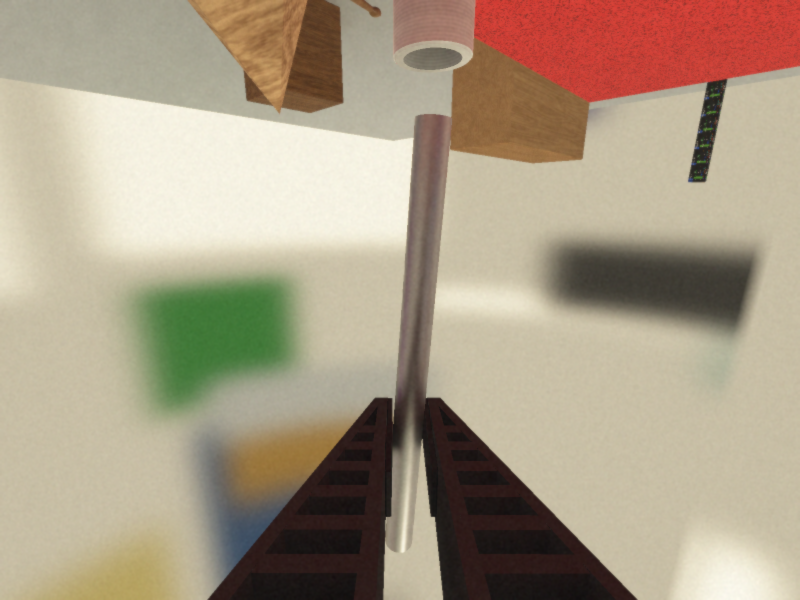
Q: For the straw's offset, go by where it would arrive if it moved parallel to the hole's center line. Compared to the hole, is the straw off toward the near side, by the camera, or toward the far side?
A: Toward the far side, 8.5 mm.

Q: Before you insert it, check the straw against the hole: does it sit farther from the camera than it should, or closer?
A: Farther

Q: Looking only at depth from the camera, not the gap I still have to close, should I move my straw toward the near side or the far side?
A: Toward the near side.

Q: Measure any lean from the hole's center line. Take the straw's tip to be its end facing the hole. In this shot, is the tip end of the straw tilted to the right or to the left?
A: It's tilted to the right.
